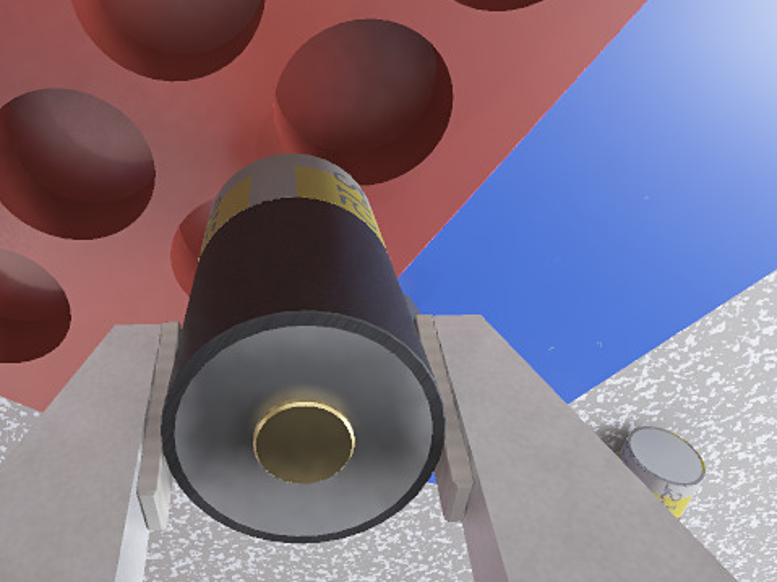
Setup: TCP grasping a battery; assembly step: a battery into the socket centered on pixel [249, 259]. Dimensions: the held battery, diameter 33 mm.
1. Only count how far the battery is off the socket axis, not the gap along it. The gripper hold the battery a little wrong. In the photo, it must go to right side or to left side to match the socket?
Left side
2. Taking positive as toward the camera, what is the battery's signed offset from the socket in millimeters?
+16.7 mm
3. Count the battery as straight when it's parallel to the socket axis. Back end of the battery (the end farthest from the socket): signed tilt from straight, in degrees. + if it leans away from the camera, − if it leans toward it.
-10°
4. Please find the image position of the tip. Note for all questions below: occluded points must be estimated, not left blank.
[290, 232]
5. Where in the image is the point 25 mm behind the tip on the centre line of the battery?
[294, 291]
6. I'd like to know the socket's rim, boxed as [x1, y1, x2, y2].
[170, 192, 327, 319]
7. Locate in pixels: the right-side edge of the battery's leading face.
[373, 233]
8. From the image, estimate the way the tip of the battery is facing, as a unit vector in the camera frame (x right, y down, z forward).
[-0.01, -0.36, 0.93]
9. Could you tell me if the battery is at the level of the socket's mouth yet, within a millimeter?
no
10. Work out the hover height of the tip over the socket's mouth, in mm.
14.1
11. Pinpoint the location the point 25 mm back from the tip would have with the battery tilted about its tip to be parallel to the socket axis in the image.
[294, 314]
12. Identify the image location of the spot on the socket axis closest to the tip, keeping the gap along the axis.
[247, 299]
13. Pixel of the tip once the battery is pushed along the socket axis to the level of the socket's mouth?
[289, 196]
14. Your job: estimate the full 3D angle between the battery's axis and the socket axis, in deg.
11
